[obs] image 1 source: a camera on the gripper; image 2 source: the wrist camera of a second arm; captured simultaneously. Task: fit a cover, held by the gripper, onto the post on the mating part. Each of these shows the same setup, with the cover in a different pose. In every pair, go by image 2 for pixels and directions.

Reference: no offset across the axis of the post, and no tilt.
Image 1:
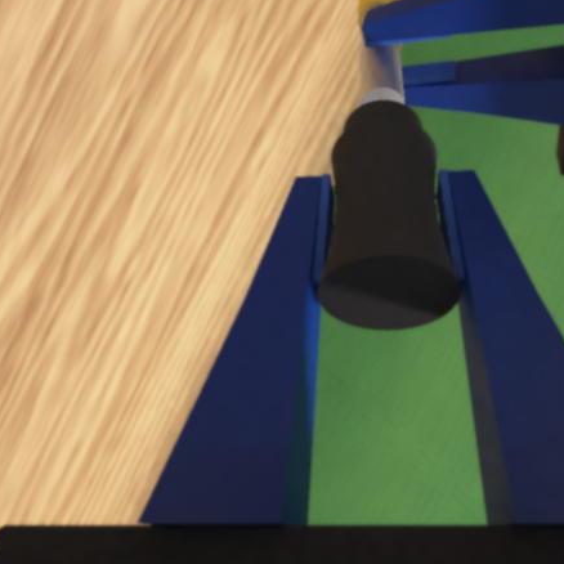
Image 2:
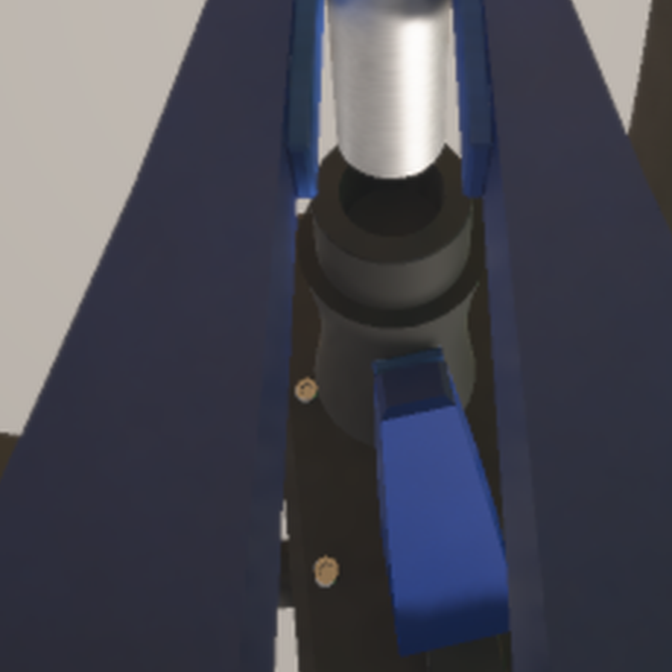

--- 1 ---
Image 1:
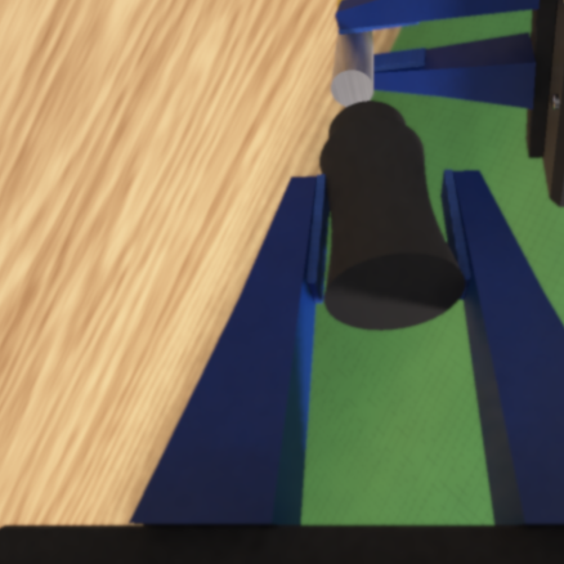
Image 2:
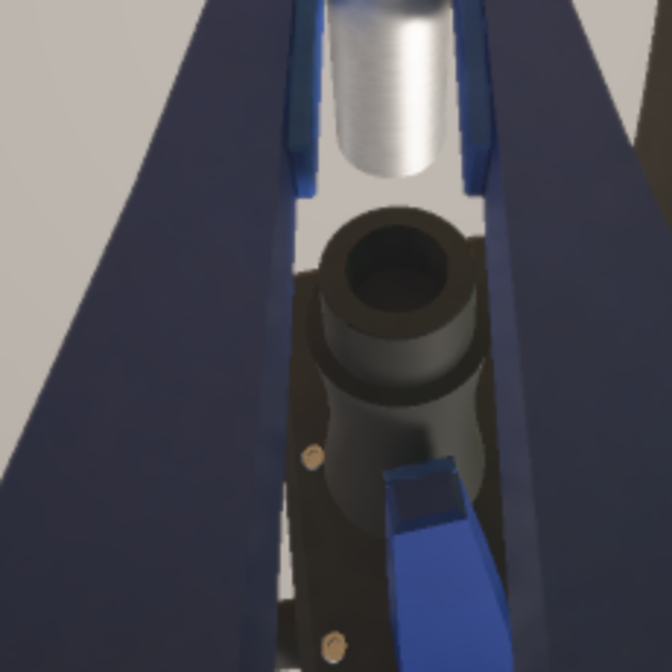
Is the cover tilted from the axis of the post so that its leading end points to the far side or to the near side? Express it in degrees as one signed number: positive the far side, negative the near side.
6

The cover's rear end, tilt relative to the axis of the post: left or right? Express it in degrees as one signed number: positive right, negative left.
1
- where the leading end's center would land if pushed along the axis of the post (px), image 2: (396, 165)

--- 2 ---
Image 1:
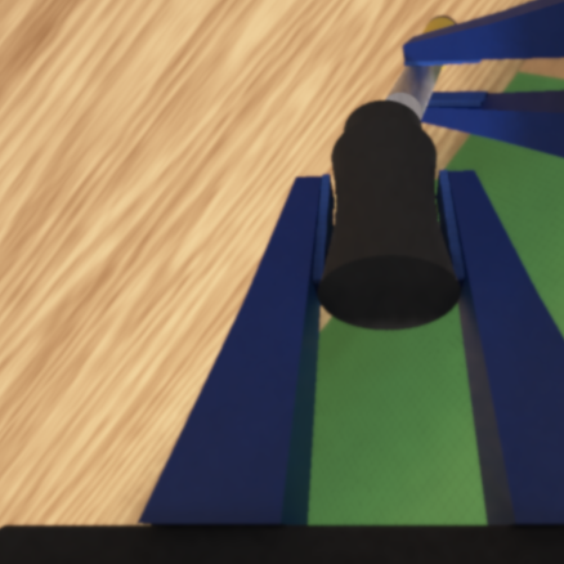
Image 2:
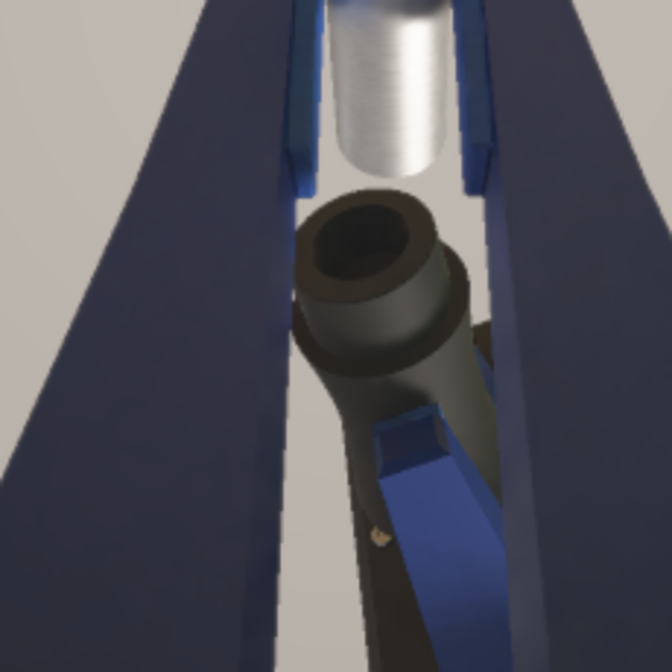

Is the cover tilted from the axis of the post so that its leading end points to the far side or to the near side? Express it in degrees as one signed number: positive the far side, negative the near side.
14

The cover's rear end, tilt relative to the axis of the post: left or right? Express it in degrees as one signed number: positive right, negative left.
12
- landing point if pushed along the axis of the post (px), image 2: (354, 137)

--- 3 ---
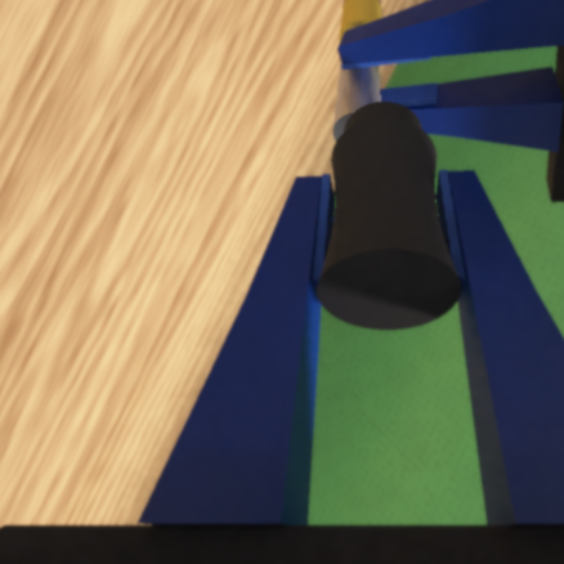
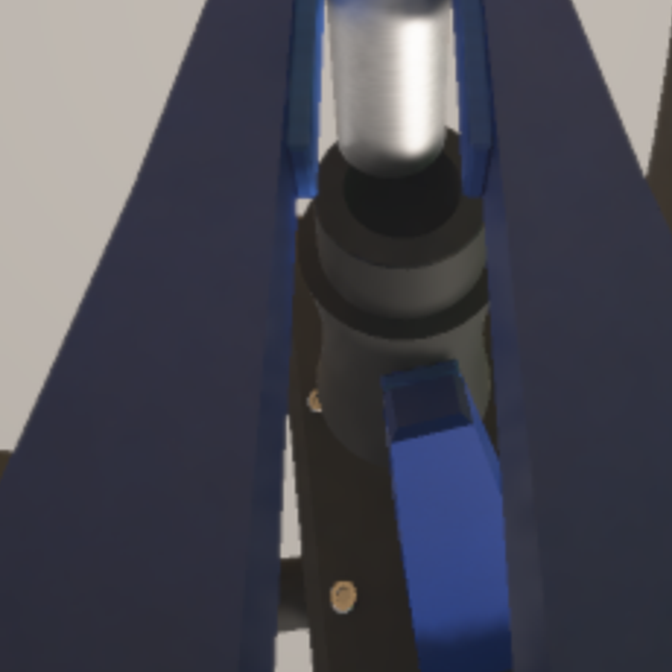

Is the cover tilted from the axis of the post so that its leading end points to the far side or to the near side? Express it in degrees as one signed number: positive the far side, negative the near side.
0

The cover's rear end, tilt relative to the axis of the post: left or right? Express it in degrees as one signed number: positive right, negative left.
0
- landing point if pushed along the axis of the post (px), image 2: (402, 180)

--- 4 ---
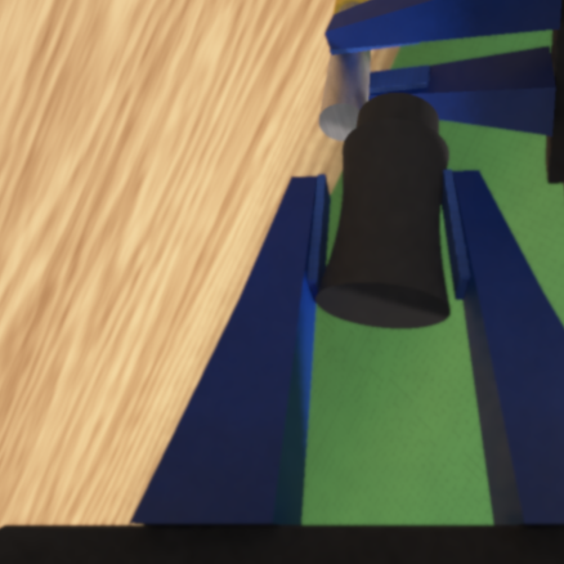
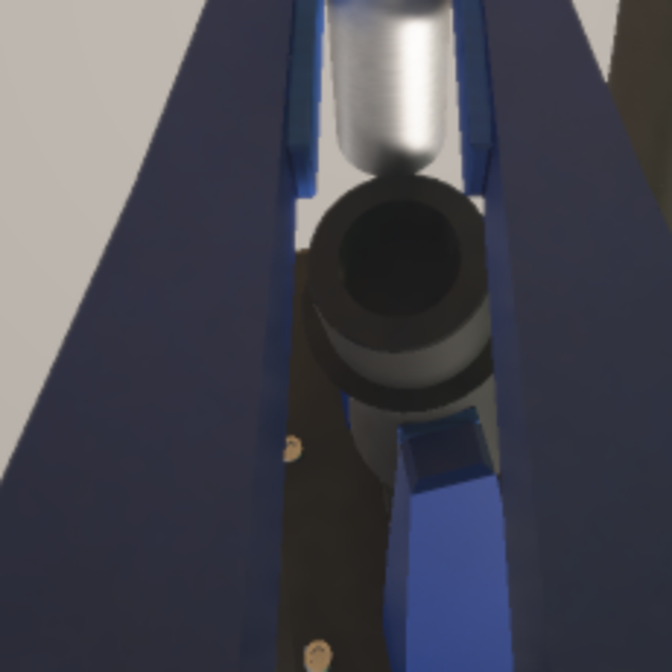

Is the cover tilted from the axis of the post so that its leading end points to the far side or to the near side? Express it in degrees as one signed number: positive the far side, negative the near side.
-6

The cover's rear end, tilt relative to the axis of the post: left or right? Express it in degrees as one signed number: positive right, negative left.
6
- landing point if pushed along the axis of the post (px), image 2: (399, 242)
